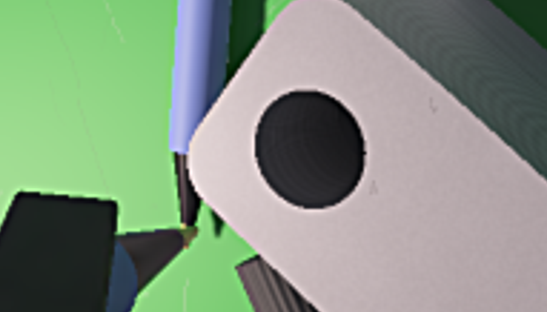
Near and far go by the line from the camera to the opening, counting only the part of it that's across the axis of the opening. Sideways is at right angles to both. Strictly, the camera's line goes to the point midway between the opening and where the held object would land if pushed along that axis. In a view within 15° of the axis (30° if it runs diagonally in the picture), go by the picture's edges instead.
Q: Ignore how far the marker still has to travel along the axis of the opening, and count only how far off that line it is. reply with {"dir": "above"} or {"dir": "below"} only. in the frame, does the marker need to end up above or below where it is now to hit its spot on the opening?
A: {"dir": "above"}
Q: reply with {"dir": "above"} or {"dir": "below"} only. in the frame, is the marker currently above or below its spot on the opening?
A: {"dir": "below"}
